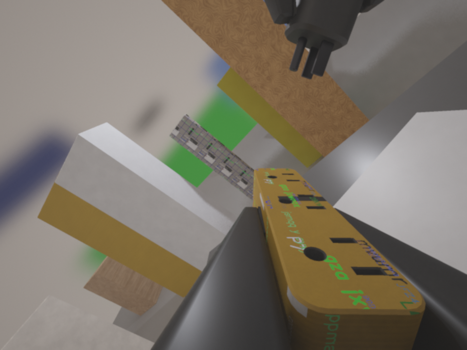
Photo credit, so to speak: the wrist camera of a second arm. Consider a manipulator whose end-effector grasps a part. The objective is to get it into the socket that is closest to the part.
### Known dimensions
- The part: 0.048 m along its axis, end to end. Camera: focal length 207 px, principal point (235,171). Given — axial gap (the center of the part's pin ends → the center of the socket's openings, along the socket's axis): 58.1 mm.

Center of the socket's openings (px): (282,177)
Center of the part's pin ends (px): (302,73)
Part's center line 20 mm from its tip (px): (316,33)
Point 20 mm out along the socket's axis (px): (284,144)
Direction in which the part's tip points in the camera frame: [-0.26, 0.93, 0.27]
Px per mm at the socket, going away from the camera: 0.5
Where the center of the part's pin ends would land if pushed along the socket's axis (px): (293,175)

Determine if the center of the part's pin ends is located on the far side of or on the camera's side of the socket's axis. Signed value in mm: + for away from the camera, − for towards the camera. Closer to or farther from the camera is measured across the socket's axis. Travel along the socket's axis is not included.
+5.9

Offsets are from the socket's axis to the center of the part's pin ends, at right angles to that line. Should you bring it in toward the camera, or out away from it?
In toward the camera

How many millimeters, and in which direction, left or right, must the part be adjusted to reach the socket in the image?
6.8 mm, left

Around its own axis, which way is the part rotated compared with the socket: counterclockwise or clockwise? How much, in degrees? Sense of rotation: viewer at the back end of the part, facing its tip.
7.0° counterclockwise

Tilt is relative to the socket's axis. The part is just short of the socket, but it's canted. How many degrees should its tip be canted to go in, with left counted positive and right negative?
-14.4°

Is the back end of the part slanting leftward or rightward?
It slants rightward.
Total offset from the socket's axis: 9.0 mm
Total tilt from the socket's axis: 14.7°
